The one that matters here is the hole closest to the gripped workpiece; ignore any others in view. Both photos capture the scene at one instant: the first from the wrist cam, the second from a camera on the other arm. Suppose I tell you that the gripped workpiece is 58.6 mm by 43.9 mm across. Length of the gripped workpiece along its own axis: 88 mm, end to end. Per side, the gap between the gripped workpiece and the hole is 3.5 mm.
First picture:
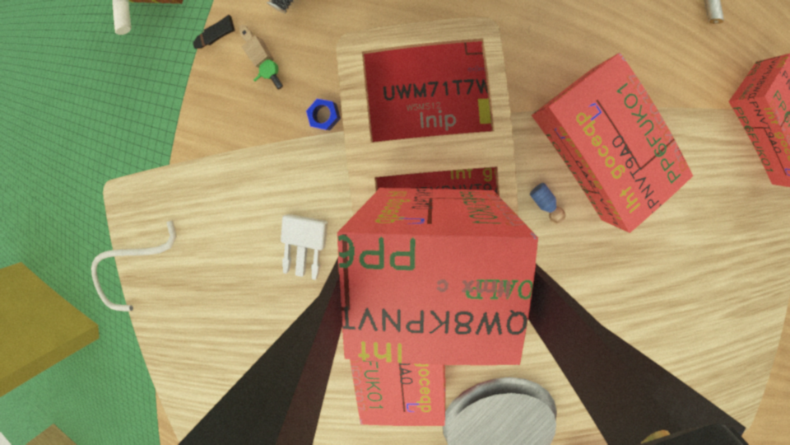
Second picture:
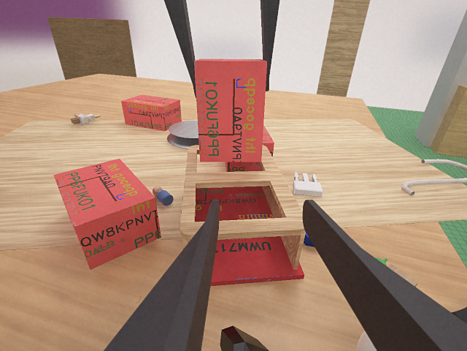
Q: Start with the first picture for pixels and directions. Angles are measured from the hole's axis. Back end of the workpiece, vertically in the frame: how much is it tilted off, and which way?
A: 4°, down

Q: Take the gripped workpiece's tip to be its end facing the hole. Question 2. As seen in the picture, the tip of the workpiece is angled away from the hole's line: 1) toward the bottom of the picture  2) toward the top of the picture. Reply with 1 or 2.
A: 2

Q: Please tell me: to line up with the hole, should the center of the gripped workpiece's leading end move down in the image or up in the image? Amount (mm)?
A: up, 5 mm

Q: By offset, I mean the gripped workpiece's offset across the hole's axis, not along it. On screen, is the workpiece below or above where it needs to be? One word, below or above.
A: below

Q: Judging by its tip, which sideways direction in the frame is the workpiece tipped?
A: Left

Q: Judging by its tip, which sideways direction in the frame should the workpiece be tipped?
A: Right

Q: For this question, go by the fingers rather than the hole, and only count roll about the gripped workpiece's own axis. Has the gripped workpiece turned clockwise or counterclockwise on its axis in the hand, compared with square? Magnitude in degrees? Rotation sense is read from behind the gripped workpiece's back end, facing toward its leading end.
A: 0 degrees

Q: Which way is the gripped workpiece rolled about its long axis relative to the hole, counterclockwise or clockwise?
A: clockwise

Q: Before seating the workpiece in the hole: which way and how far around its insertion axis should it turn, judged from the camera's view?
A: counterclockwise 6°
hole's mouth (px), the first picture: (439, 219)
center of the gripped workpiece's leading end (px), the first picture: (435, 230)
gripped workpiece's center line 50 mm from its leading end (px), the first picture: (435, 263)
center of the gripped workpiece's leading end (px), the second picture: (230, 153)
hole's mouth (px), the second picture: (228, 159)
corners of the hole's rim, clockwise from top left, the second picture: (196, 149), (255, 148), (265, 170), (196, 172)
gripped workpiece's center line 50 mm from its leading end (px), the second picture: (230, 104)
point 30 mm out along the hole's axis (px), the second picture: (229, 131)
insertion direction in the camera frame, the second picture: [-0.04, 0.86, 0.51]
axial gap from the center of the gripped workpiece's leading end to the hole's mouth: 4 mm
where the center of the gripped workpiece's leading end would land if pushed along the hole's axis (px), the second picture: (230, 157)
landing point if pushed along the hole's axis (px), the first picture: (435, 229)

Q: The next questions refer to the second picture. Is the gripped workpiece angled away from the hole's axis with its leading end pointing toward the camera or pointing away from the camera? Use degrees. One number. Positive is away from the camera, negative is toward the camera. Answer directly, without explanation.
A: -4
